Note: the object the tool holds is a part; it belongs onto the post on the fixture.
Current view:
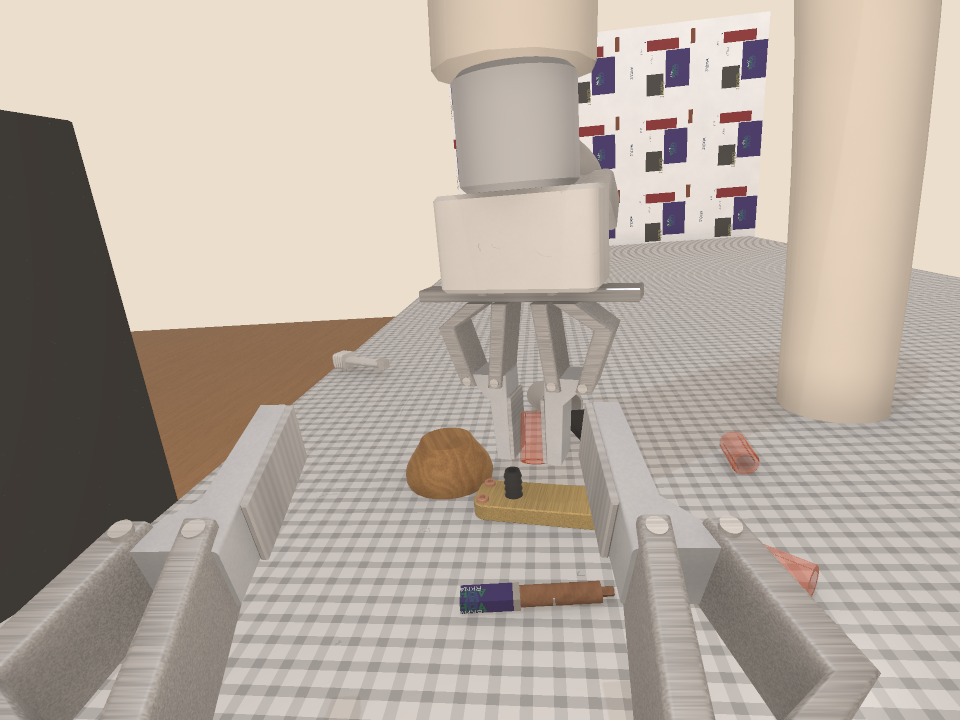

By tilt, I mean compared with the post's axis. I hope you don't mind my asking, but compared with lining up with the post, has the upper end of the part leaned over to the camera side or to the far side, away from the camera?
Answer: Far side
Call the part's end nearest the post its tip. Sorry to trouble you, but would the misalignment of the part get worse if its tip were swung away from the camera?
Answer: No
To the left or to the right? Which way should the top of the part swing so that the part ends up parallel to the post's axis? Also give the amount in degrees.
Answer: left, 4°
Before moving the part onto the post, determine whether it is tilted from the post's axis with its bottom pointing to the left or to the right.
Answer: left
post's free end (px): (512, 470)
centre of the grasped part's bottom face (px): (534, 461)
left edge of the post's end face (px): (504, 470)
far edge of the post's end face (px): (512, 466)
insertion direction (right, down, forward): [0.08, 0.95, 0.29]
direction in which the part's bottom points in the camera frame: [-0.01, 1.00, 0.01]
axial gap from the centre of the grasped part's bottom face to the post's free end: 5 mm
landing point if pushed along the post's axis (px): (535, 469)
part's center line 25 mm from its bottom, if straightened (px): (532, 418)
